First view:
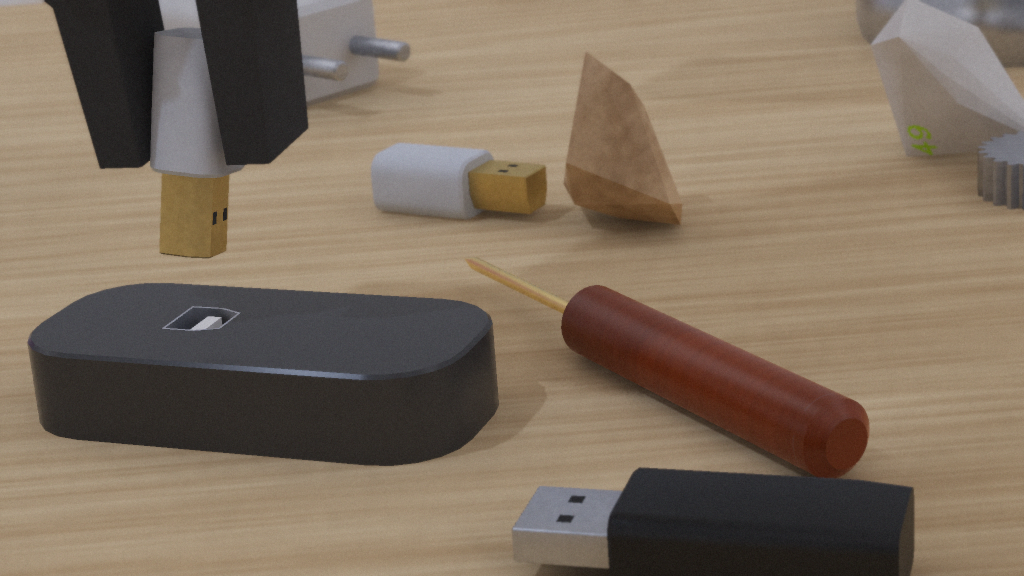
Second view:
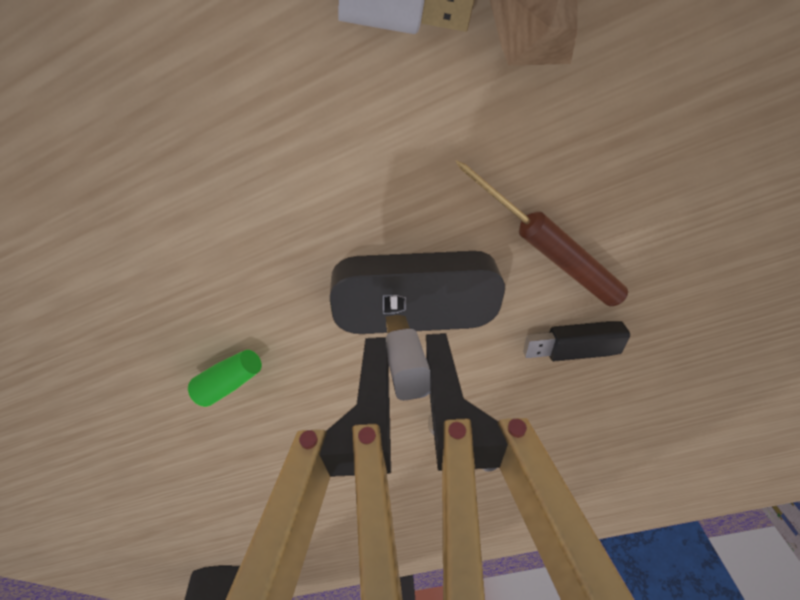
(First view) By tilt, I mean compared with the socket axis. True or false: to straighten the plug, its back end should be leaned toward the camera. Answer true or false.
true

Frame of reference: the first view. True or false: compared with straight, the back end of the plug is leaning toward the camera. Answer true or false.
false

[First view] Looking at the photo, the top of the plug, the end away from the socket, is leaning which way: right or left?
right

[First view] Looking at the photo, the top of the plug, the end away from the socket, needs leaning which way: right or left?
left

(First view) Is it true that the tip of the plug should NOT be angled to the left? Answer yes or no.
yes
